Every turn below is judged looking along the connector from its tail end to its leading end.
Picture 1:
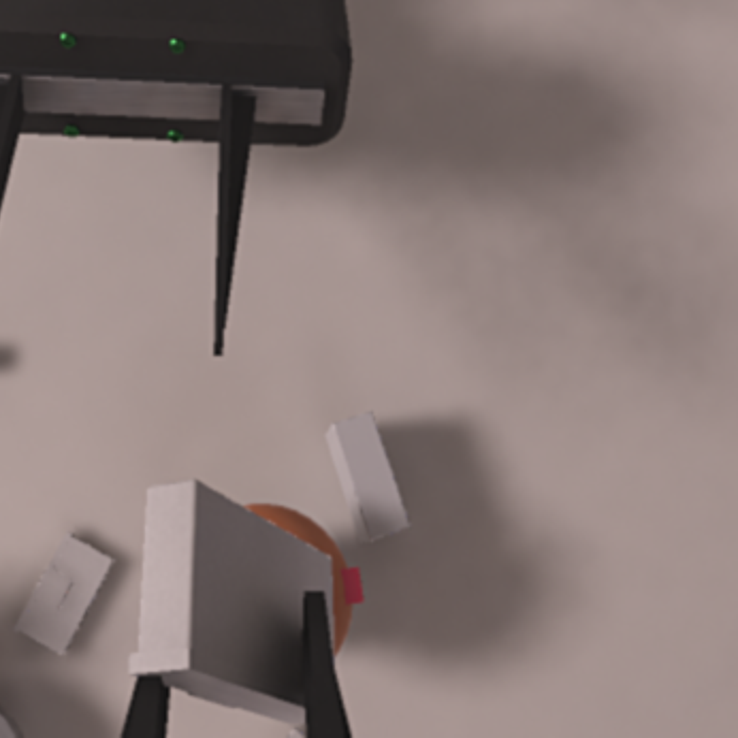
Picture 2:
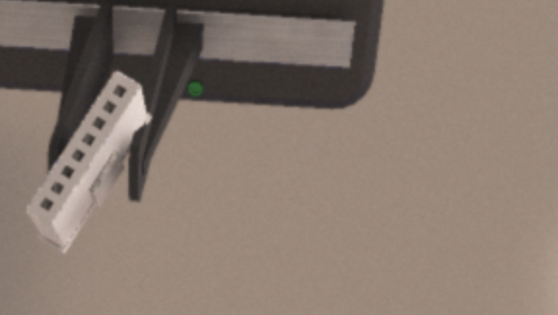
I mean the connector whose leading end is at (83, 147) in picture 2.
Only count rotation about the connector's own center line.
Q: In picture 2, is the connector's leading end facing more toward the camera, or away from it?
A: toward
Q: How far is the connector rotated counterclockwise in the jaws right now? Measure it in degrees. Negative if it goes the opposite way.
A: +28
